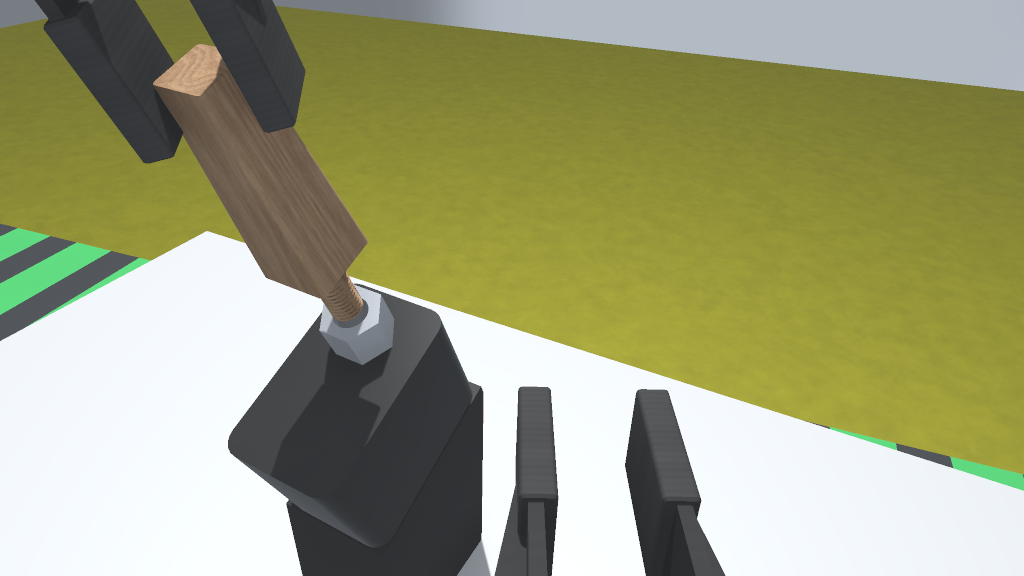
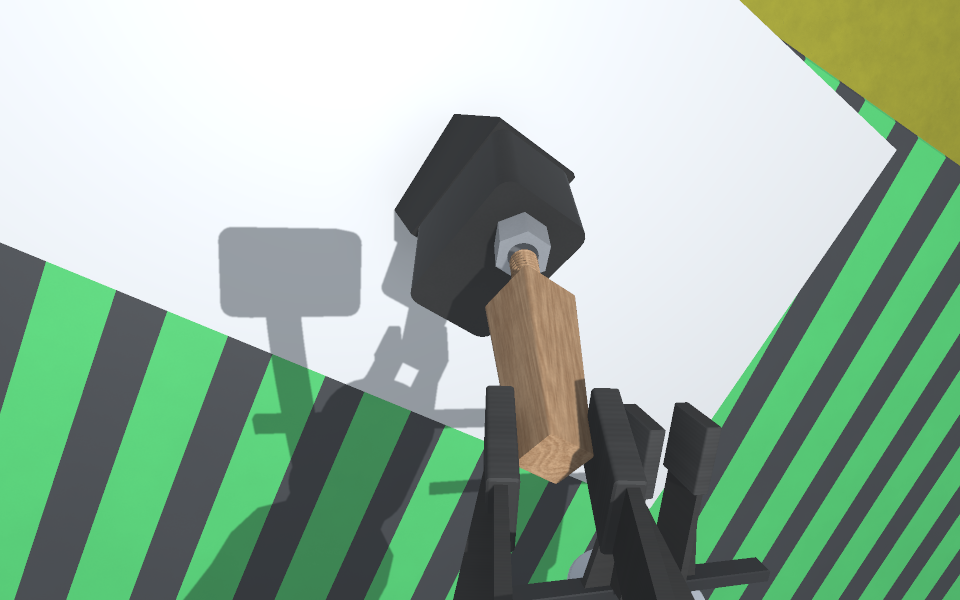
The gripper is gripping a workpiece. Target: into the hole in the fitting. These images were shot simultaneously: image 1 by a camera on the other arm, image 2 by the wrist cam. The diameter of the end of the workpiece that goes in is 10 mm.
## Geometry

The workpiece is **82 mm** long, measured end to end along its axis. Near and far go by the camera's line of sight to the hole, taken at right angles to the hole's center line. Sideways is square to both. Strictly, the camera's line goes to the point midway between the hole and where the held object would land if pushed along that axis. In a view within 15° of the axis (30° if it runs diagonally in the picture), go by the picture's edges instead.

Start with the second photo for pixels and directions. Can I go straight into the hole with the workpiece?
Yes. It's lined up and straight, so push it straight in.
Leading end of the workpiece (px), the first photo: [347, 308]
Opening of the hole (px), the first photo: [350, 312]
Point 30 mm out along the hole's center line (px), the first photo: [310, 247]
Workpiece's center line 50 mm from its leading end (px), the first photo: [272, 187]
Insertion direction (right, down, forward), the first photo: [0.16, 0.59, 0.79]
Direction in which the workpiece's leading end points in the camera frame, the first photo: [0.15, 0.59, 0.79]
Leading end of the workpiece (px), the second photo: [523, 260]
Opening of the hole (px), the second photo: [523, 256]
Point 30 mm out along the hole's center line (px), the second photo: [530, 310]
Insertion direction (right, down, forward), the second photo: [-0.02, -0.61, 0.80]
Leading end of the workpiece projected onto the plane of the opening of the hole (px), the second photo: [522, 256]
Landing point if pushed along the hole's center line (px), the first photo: [350, 312]
